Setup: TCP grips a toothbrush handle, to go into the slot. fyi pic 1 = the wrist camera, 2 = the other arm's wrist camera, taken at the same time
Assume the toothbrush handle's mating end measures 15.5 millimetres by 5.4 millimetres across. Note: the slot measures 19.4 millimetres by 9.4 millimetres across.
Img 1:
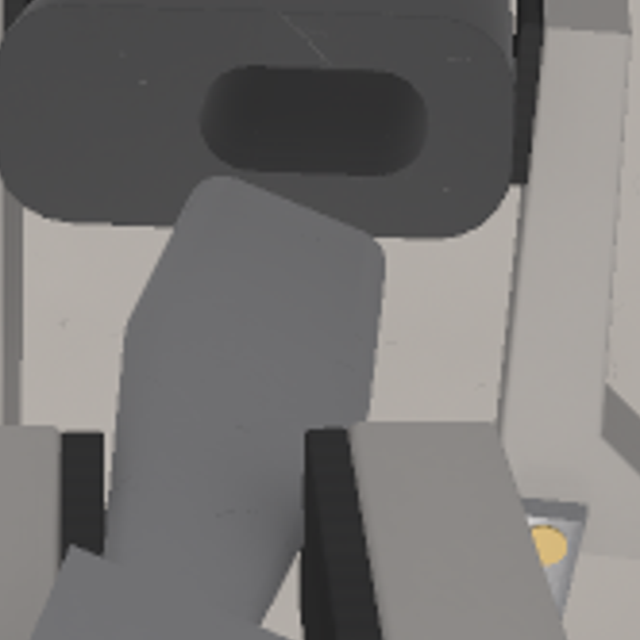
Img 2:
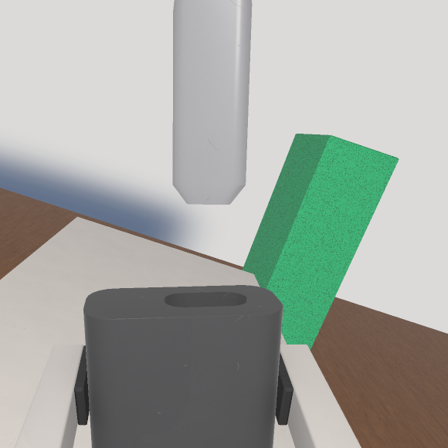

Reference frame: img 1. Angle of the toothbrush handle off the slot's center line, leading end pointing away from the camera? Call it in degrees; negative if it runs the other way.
5
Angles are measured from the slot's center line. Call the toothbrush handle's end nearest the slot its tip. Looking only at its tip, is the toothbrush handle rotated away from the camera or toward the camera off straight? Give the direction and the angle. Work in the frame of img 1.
Away from the camera, 5°
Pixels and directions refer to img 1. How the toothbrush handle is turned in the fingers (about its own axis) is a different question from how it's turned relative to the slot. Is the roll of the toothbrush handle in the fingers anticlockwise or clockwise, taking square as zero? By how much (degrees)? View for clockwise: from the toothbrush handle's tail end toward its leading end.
Clockwise, 22°
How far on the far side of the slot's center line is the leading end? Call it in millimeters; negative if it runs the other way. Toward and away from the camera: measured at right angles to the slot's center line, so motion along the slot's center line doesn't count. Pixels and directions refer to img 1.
2
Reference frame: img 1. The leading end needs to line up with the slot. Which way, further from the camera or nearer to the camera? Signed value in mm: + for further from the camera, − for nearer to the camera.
-2
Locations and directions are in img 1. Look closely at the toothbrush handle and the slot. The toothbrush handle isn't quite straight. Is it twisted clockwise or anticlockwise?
clockwise
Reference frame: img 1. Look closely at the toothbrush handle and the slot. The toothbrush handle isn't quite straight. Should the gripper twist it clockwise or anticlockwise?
anticlockwise
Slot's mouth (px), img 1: (312, 121)
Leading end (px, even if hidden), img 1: (289, 224)
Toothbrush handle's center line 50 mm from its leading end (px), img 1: (226, 438)
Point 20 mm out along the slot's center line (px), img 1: (294, 191)
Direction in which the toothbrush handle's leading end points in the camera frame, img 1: [0.14, -0.15, 0.98]
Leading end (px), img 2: (208, 204)
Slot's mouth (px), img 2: (205, 299)
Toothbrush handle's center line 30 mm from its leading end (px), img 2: (211, 51)
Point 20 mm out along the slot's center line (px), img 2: (207, 212)
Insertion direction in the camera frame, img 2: [0.01, 0.95, 0.30]
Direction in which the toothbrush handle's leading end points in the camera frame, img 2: [0.00, 0.98, 0.22]
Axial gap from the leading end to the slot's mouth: 22 mm
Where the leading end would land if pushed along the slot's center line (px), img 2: (206, 302)
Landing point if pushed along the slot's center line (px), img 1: (310, 142)
